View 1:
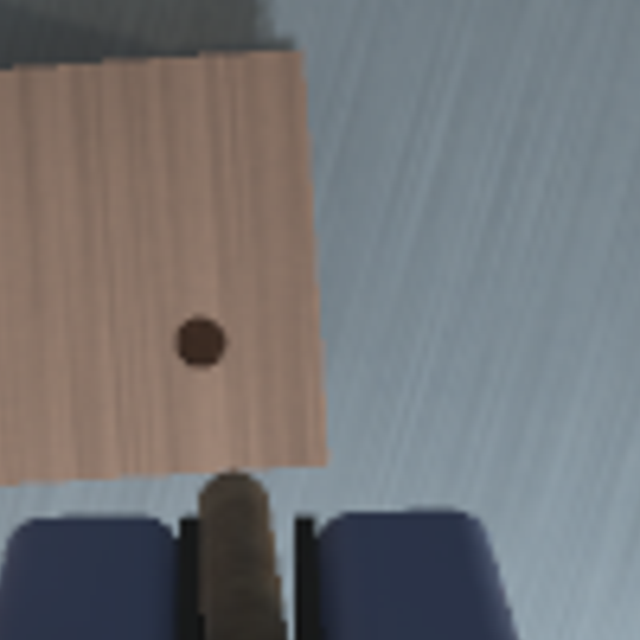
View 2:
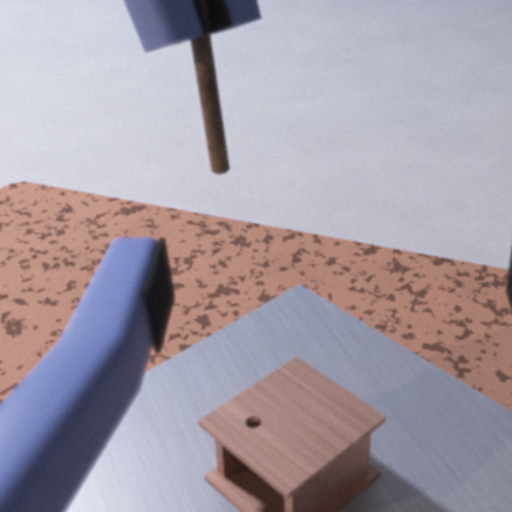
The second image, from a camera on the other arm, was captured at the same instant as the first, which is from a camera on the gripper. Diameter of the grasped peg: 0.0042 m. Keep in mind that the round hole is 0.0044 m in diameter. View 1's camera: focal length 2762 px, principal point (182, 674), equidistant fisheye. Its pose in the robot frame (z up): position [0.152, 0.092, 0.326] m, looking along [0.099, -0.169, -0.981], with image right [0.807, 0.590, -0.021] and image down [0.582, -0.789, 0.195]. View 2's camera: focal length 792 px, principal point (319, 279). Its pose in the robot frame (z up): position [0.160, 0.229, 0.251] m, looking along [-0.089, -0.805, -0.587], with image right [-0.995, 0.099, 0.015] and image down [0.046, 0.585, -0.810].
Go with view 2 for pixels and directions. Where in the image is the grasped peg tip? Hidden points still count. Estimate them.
(220, 171)
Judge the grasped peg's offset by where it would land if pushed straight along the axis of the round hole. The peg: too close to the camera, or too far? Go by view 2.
Too far
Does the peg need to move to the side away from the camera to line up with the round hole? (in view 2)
No
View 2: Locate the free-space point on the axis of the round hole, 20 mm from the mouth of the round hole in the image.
(250, 367)
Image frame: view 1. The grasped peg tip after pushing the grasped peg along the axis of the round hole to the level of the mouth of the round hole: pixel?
(235, 383)
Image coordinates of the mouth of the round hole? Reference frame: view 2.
(253, 422)
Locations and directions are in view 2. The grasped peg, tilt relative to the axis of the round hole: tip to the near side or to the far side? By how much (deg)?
4 deg to the near side
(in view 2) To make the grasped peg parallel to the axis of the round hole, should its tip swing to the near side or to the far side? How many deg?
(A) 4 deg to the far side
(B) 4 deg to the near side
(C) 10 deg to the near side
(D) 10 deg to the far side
A
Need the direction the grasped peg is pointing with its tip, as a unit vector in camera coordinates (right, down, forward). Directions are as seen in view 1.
[0.00, -0.30, 0.96]
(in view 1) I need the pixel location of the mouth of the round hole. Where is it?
(200, 342)
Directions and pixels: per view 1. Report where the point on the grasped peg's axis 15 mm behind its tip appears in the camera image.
(239, 572)
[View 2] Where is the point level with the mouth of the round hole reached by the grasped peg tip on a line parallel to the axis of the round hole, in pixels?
(237, 420)
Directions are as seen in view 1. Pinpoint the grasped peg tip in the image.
(233, 504)
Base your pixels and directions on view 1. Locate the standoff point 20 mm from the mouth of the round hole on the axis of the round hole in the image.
(196, 362)
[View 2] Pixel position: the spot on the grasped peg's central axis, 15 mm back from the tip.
(210, 105)
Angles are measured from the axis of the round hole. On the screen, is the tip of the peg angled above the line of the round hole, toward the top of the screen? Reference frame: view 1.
Yes
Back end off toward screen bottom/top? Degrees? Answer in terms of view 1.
Toward screen bottom, 6°
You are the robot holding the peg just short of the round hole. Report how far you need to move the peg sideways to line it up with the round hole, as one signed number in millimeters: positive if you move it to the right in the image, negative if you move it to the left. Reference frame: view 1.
-3 mm
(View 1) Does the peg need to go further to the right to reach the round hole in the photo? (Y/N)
N
